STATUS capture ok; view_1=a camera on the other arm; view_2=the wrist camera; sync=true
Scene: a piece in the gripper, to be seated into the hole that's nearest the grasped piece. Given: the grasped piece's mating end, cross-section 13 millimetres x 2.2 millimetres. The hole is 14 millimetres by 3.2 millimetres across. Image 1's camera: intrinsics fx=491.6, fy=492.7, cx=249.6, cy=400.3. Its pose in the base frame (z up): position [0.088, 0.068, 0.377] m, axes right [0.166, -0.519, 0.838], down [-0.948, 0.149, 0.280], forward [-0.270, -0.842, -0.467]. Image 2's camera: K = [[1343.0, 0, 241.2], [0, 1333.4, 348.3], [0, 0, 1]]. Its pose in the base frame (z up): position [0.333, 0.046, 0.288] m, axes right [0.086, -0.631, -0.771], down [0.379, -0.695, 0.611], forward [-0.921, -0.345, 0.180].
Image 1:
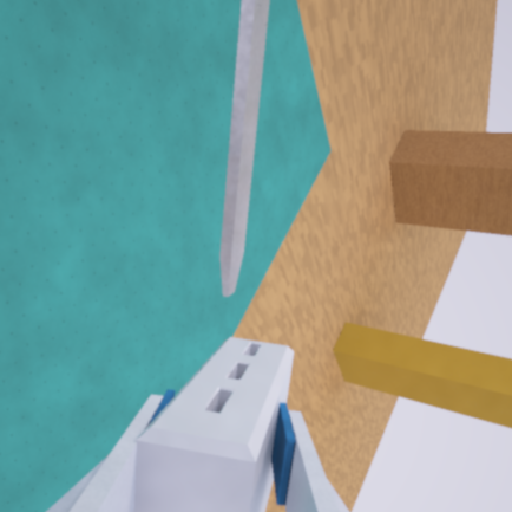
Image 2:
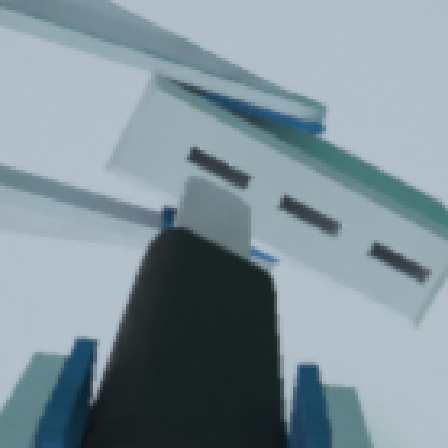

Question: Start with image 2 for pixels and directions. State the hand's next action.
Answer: It's lined up and straight, so push it straight in.
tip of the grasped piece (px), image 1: [228, 293]
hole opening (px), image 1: [219, 399]
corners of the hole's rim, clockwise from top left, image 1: [219, 387], [232, 389], [219, 412], [204, 409]
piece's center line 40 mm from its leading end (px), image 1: [250, 66]
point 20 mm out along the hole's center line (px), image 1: [227, 311]
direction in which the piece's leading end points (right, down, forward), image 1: [-0.11, 0.92, 0.38]
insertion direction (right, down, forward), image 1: [-0.11, 0.92, 0.38]
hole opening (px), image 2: [219, 168]
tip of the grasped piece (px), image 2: [218, 188]
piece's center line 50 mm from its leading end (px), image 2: [211, 245]
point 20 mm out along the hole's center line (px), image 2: [217, 185]
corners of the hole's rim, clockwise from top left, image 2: [193, 146], [252, 177], [245, 190], [186, 159]
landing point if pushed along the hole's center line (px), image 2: [220, 168]
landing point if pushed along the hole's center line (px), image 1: [219, 398]
